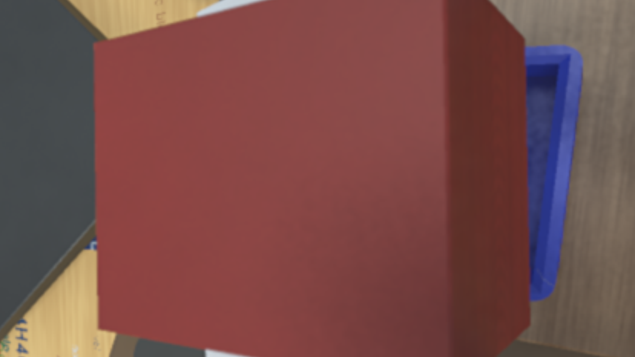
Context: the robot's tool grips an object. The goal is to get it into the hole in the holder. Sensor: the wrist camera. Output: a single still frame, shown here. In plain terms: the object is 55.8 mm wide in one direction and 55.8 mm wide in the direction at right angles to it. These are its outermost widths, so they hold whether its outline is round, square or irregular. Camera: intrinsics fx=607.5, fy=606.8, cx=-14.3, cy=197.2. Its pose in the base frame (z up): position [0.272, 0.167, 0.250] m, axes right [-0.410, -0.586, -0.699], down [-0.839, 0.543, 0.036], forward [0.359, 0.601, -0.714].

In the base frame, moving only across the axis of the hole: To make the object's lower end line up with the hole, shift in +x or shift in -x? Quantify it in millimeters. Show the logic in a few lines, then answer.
Move right ≈ 0.2 mm, along [-0.57, -0.82, 0.00]
Move down in the image ≈ -3.6 mm, along [-0.82, 0.57, 0.00]
x: 0.2 × -0.57 + -3.6 × -0.82 = 2.8 mm
Answer: 2.8 mm +x

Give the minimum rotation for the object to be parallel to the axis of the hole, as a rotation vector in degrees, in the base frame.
[2, -4, 0]

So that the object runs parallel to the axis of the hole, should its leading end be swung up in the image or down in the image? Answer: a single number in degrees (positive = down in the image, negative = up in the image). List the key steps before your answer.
Leading end at [366, 185]
50 mm back along its center line: [270, 182]
If it were straight, that would be at [291, 192]
The difference has a component of 9.2 px up in the image
At about 5.79 px/mm, that's 9.2 / 5.79 = 1.6 mm
Its rear end leans asin(1.6 / 50) = 2° that way, so its leading end points down in the image
Answer: -2

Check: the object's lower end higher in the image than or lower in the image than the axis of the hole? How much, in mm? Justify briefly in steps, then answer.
Leading end at [366, 185], hole at [411, 169]
Gap along the axis ≈ 49.8 mm
Pushed straight in, it lands at [409, 181]
Its miss has a component of 12.7 px down in the image
Scale that way ≈ 3.48 px/mm
Offset = 12.7 / 3.48 = 3.6 mm
Answer: 3.6 mm lower

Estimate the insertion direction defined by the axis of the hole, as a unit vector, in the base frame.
[0.00, 0.00, -1.00]

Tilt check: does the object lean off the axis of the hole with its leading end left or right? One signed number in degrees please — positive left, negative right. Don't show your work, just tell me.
-4

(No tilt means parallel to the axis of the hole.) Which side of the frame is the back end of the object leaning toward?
Left

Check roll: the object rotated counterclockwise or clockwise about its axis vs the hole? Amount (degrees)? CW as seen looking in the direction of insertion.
6° counterclockwise

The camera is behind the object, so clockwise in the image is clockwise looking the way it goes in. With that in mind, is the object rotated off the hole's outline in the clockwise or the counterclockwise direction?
It's rotated off in the counterclockwise direction.
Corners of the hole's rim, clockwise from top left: [312, 73], [559, 62], [531, 285], [296, 251]
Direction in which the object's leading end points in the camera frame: [0.75, 0.00, 0.66]
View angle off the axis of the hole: 9°
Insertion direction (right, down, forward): [0.70, -0.04, 0.71]
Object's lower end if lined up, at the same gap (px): [367, 169]
